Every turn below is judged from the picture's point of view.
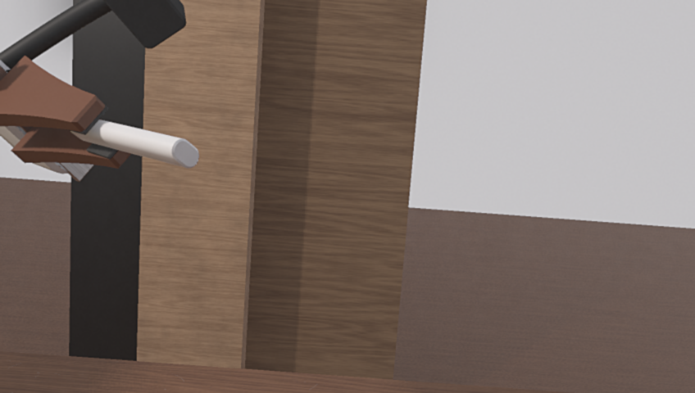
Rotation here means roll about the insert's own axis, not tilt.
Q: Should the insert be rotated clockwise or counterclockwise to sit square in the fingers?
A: Clockwise

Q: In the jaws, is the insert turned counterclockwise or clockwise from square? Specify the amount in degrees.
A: Counterclockwise, 8°
